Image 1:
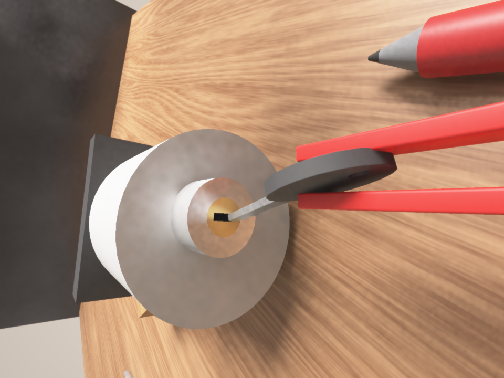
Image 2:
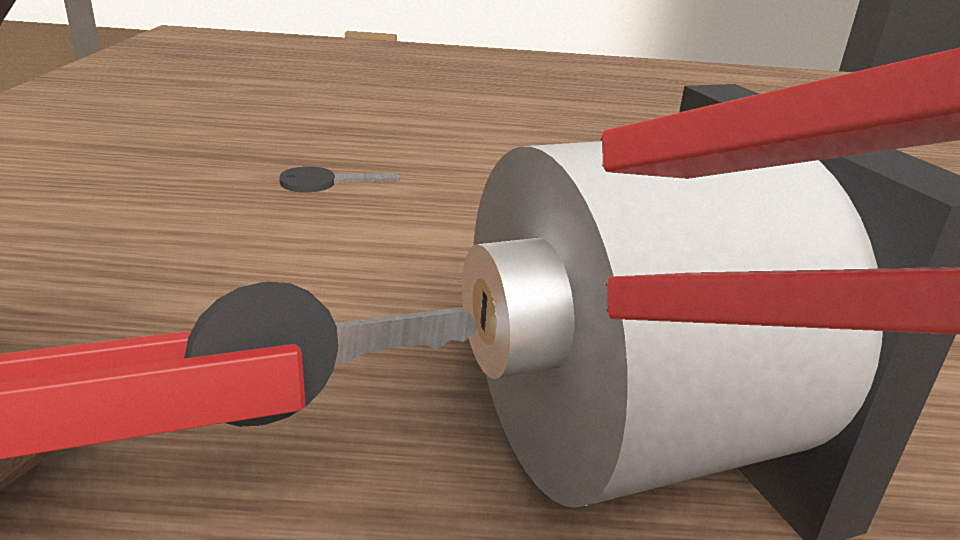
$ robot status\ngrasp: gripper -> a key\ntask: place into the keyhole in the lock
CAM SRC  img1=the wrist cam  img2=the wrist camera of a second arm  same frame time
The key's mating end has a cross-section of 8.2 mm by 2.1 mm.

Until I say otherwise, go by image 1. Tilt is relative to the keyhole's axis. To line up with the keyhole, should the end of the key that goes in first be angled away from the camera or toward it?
toward

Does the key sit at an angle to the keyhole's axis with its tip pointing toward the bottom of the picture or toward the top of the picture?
Down

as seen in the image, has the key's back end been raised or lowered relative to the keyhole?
it's been raised.

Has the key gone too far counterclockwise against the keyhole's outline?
Yes

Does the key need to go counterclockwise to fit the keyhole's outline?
No

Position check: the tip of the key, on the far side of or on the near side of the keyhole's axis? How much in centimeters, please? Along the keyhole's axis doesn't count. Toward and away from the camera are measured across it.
0.3 cm to the far side
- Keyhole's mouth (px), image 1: x=224, y=217
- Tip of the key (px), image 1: x=235, y=218
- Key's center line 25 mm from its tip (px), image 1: x=274, y=201
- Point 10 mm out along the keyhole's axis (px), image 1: x=241, y=218
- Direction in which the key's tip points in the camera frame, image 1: [-0.49, 0.26, 0.83]
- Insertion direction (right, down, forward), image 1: [-0.62, 0.03, 0.78]
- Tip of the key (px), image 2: x=473, y=325
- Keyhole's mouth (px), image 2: x=484, y=311
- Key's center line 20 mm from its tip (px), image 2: x=390, y=337
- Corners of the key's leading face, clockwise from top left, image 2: x=471, y=318, x=477, y=322, x=475, y=332, x=470, y=328
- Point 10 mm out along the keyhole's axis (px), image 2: x=438, y=318
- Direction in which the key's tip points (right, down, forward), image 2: [0.82, -0.07, 0.57]
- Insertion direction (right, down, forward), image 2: [0.94, -0.12, 0.33]
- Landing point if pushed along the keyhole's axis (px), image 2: x=482, y=324
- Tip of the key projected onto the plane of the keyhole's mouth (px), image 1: x=232, y=218

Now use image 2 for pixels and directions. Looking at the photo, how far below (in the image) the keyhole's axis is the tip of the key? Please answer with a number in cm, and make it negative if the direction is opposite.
0.3
